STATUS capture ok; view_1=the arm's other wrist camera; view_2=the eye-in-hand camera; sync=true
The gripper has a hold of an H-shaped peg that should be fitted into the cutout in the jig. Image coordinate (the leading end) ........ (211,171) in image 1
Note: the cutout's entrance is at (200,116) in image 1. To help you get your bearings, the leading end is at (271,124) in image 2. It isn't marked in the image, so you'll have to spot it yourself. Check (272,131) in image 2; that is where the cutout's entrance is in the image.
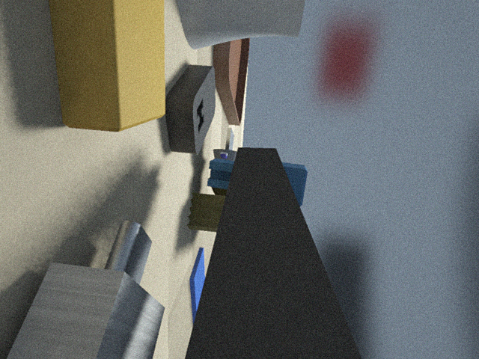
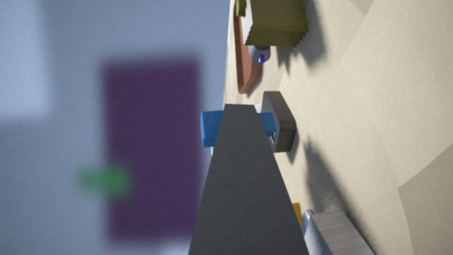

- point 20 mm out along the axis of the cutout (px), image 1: (239,119)
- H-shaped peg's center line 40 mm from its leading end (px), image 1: (290,183)
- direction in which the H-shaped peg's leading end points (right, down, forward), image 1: [-0.98, -0.14, 0.14]
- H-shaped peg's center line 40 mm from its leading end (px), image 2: (212,129)
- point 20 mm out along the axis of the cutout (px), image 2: (247,132)
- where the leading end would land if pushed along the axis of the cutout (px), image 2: (283,124)
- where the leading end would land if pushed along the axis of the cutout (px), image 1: (195,170)
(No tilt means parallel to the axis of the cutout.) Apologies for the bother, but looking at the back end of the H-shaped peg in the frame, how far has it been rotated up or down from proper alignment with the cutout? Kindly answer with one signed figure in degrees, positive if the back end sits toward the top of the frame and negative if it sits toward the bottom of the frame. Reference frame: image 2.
-3°
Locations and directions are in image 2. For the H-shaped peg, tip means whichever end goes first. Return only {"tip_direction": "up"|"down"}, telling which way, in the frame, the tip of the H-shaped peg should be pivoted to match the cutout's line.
{"tip_direction": "down"}
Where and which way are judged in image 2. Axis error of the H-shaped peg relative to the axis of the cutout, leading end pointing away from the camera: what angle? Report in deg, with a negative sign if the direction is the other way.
3
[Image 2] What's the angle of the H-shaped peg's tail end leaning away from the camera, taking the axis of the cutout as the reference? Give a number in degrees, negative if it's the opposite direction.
-3
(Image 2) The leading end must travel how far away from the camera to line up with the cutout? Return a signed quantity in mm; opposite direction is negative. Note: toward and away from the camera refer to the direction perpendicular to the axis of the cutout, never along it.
27
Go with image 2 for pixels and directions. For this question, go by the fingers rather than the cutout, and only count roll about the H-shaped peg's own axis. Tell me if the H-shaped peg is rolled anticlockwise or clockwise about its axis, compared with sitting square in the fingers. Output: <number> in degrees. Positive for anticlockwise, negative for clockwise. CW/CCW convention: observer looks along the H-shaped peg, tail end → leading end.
-29
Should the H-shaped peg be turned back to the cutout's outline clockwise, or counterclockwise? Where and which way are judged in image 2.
counterclockwise
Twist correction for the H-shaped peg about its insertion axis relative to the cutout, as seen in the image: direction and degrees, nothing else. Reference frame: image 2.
counterclockwise 29°
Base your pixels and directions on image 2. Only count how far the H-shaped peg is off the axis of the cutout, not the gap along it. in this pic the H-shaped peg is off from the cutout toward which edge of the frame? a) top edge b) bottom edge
a
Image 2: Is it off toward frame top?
Yes
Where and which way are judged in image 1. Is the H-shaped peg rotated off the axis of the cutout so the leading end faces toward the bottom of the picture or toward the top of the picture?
up
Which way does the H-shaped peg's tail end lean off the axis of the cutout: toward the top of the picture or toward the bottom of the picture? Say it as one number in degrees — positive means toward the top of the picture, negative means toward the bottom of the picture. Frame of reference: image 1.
-2
